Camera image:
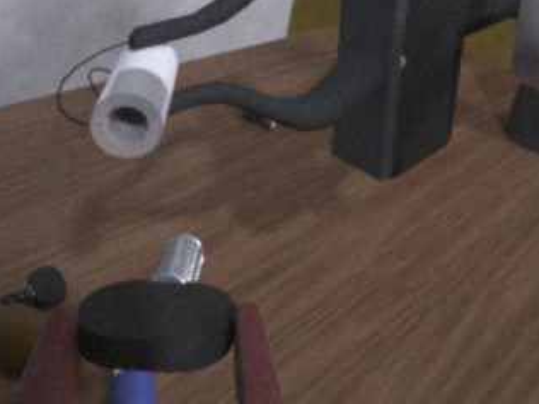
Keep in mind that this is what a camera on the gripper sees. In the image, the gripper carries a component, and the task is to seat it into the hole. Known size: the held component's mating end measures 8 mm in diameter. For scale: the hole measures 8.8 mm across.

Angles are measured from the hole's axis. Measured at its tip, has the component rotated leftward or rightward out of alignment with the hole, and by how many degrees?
Rightward, 9°
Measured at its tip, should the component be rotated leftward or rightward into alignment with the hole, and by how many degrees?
Leftward, 9°
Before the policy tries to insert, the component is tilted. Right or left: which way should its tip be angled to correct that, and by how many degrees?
Left, 9 degrees
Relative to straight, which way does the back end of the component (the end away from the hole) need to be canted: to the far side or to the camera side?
Far side
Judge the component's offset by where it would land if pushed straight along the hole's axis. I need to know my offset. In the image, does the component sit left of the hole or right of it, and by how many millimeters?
Right of it, 16 mm
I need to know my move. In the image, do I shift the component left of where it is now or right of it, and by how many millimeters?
Left of it, 16 mm
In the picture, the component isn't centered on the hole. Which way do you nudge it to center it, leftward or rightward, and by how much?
Leftward, 16 mm
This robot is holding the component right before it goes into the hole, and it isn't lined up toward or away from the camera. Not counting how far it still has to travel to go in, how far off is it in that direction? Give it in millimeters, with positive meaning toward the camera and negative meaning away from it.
-22 mm
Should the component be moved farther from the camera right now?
No
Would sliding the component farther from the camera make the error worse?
Yes
